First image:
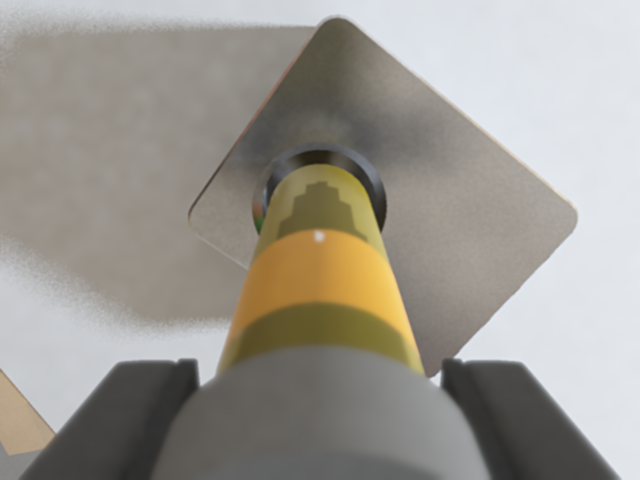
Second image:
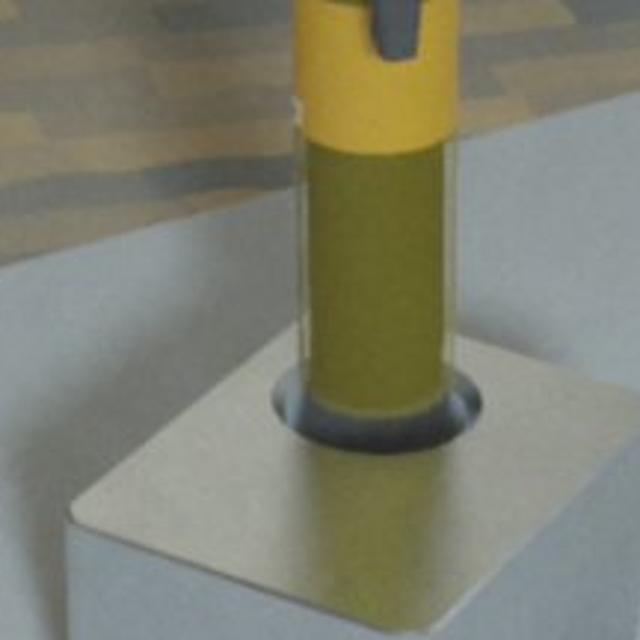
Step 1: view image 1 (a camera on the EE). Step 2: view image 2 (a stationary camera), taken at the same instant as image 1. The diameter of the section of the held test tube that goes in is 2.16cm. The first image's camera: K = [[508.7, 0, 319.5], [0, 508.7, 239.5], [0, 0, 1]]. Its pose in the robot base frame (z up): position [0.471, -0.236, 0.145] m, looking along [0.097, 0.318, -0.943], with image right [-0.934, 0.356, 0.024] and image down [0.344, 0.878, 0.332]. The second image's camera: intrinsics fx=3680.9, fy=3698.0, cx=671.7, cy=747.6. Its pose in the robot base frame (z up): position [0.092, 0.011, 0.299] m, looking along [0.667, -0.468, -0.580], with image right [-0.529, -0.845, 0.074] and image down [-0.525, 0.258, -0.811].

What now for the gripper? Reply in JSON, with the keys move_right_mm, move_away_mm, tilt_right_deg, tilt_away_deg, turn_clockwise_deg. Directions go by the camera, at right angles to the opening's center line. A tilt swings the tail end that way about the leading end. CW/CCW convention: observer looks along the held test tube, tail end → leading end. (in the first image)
{"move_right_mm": 0.0, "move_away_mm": -0.1, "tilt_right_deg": 2, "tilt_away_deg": -2, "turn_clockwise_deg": 0}
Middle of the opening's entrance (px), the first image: (319,209)
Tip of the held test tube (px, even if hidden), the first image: (320,213)
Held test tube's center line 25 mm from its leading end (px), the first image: (320,259)
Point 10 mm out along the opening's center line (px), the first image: (320,223)
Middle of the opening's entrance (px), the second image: (377,399)
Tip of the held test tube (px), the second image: (377,385)
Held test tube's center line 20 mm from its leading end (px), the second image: (376,255)
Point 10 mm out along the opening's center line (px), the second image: (379,336)
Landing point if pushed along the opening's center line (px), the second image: (376,400)
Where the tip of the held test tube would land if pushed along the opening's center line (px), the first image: (319,210)
